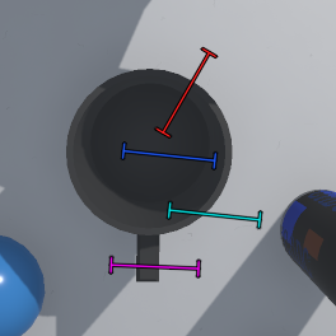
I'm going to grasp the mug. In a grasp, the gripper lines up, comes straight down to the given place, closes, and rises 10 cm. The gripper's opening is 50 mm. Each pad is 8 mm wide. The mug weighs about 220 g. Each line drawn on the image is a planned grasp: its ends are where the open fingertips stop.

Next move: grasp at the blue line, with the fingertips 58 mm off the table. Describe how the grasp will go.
A finger hits the mug on the way in.
